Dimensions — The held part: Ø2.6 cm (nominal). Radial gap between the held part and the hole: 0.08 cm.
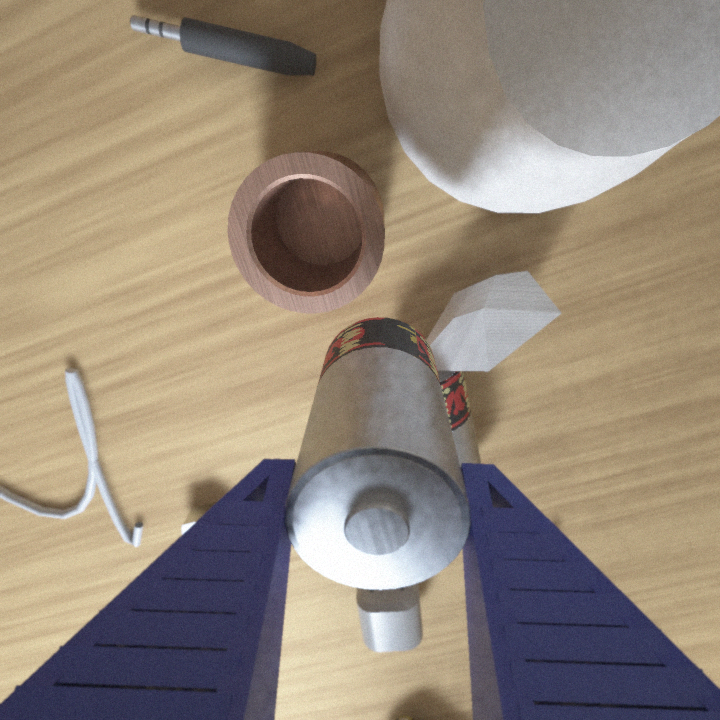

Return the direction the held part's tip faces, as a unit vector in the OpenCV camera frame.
[0.03, -0.42, 0.91]

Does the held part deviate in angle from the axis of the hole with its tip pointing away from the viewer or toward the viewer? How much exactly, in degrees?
0.4 degrees toward

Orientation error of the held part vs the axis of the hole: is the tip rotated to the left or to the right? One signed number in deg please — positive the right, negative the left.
0.1

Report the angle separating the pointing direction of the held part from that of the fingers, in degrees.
25.2

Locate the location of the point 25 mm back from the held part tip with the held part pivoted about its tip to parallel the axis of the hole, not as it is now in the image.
[378, 426]

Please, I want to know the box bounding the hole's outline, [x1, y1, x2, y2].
[250, 178, 361, 292]

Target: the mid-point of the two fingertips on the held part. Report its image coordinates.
[377, 467]

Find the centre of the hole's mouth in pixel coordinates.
[306, 238]

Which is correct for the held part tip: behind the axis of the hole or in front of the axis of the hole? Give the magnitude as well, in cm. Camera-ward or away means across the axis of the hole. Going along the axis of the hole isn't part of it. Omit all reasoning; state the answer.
2.12 cm behind

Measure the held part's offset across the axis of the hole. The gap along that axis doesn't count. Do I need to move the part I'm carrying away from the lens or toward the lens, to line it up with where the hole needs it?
I need to move it toward the lens.

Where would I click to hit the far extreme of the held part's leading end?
[365, 414]

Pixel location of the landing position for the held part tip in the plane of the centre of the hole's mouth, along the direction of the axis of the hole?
[379, 341]

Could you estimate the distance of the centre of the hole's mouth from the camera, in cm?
12.1 cm

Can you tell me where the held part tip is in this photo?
[379, 369]
